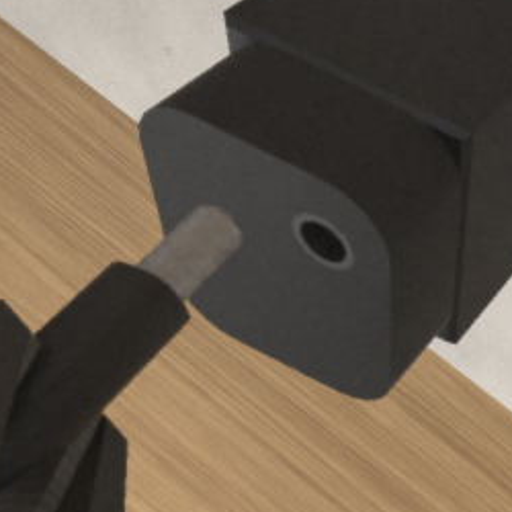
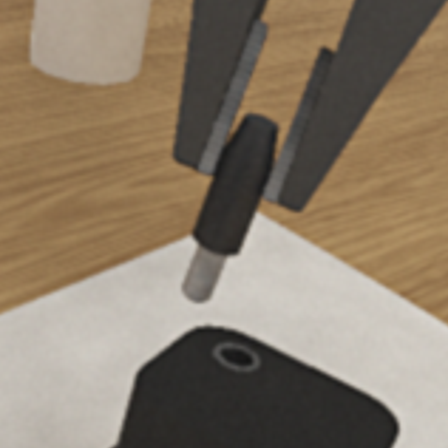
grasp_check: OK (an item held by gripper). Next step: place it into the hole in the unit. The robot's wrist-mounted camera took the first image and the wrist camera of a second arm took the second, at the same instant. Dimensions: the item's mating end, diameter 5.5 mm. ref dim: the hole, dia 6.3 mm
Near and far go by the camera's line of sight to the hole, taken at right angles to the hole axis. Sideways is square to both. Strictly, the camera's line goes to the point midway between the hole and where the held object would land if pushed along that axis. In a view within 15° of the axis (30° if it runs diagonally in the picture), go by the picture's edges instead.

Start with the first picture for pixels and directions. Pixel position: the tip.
[224, 220]
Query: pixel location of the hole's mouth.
[323, 241]
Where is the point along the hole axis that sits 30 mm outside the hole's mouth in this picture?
[128, 425]
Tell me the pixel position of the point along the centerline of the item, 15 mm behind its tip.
[120, 322]
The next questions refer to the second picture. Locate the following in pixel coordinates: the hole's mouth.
[236, 357]
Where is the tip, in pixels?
[194, 296]
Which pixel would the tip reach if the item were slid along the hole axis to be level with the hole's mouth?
[181, 344]
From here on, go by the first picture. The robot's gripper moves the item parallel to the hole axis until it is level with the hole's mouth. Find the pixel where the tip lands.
[284, 170]
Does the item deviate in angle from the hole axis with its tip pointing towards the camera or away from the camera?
Towards
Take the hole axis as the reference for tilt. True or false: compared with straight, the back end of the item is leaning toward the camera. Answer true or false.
false
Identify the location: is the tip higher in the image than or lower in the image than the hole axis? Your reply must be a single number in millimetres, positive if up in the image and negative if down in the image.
9
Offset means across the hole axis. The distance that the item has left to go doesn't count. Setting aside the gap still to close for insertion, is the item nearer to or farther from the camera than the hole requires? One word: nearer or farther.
nearer
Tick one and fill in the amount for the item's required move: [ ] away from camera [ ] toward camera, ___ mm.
Away from camera, 5 mm
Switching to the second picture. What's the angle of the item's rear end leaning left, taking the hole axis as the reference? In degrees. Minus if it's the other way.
-5.6
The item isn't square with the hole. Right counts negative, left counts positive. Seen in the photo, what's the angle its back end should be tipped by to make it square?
5.6°
